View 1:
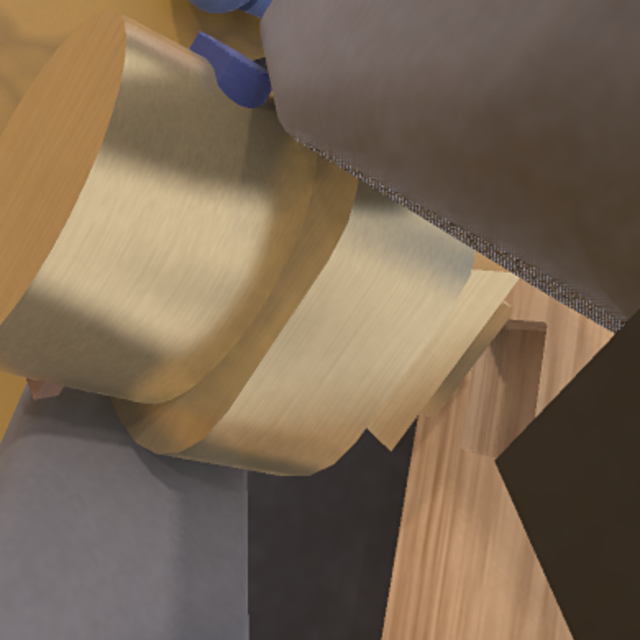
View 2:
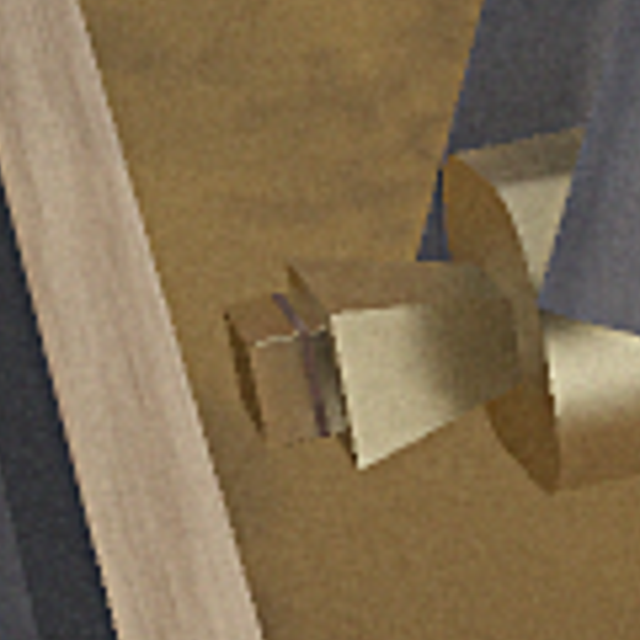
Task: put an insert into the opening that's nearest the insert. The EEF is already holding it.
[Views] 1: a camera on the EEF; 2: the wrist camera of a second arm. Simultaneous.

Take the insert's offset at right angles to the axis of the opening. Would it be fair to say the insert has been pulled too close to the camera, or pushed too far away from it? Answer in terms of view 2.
pulled

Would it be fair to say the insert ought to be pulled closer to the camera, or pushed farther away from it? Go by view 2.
pushed

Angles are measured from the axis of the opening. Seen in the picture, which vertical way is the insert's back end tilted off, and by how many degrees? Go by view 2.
Up, 2°

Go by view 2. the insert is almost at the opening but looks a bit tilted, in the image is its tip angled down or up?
its tip is angled down.

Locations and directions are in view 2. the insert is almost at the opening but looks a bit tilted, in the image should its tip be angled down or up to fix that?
its tip should be angled up.

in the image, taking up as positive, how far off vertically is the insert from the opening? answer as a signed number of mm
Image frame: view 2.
-3.9 mm

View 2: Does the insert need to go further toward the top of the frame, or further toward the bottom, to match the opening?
Further toward the top

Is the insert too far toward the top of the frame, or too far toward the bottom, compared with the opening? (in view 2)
Too far toward the bottom
